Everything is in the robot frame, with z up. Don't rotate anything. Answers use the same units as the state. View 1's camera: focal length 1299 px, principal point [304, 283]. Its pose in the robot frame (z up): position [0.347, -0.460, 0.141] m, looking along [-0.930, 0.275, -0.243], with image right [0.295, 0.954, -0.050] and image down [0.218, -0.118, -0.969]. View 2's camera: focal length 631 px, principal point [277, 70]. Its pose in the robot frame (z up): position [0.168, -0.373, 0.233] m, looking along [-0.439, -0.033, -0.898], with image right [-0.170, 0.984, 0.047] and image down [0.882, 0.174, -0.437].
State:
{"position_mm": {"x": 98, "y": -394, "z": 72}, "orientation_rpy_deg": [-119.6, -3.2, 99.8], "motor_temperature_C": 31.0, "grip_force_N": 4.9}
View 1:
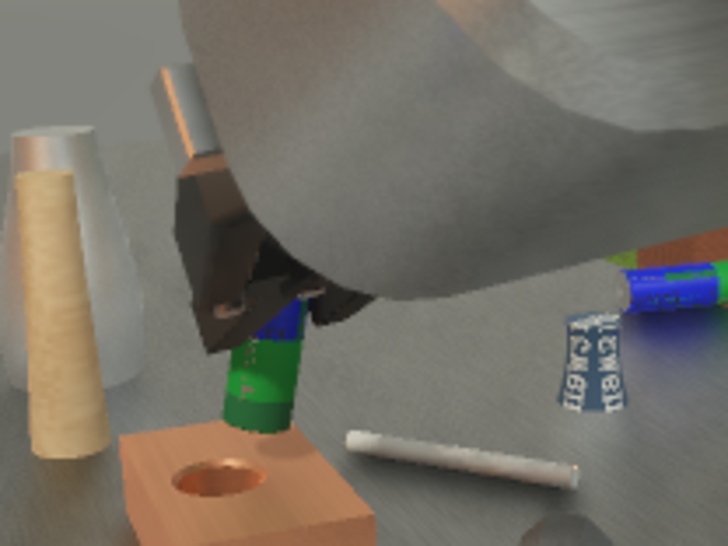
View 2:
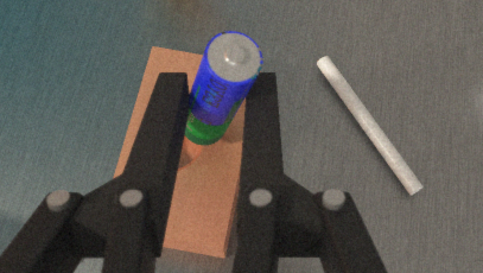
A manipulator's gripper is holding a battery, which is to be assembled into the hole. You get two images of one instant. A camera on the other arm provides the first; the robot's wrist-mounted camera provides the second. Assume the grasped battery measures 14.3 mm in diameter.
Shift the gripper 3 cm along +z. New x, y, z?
{"x": 98, "y": -394, "z": 102}
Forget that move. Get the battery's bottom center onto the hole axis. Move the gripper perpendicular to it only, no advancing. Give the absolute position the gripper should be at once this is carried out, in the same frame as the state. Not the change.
{"x": 103, "y": -404, "z": 72}
